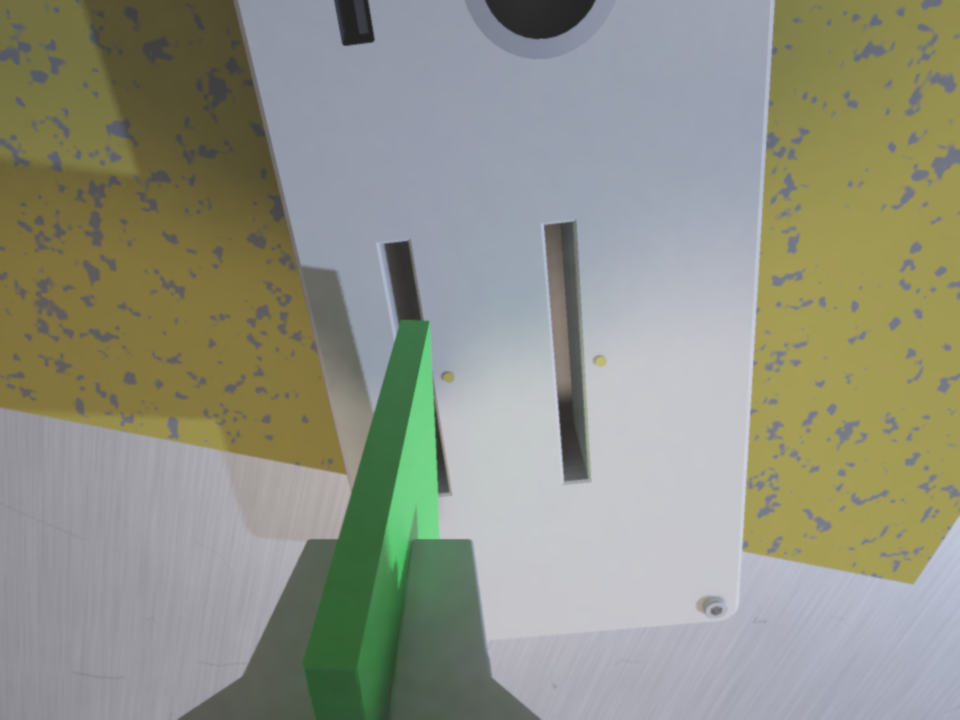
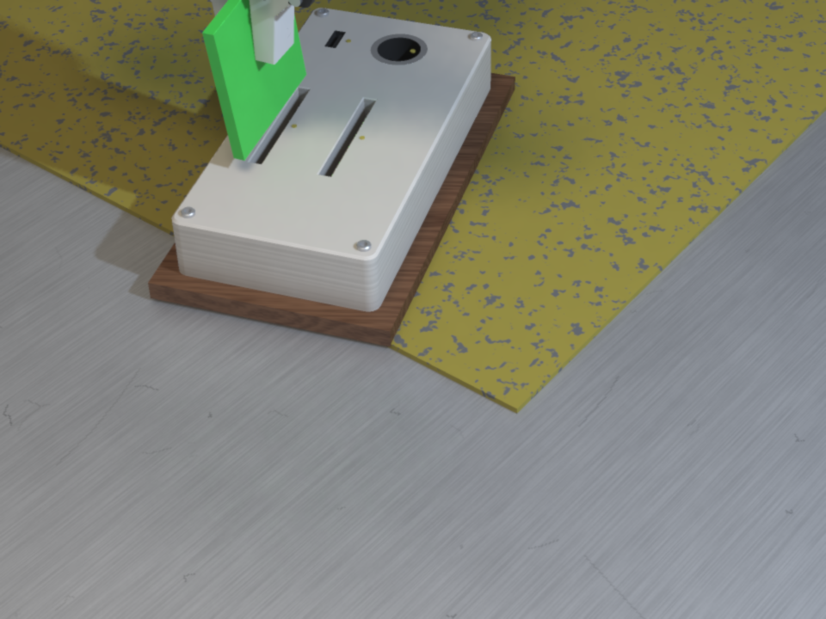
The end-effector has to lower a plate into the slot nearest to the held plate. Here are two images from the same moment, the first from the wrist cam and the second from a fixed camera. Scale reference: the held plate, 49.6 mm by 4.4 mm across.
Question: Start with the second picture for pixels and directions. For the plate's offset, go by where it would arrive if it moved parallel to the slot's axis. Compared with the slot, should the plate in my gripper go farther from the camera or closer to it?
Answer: It should go farther from the camera.

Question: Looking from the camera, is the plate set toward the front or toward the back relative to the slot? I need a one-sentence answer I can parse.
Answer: It is set toward the front.

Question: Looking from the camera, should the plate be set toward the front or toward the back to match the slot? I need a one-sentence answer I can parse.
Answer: It should be set toward the back.

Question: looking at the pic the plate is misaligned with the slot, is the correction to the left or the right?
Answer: to the right

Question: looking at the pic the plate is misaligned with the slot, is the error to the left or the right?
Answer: to the left

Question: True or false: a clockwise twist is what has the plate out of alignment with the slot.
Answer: True

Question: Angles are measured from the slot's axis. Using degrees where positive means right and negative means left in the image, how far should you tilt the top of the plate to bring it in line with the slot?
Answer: 6°

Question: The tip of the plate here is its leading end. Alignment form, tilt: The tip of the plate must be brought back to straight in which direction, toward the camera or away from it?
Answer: The tip must be brought back 5° toward the camera.
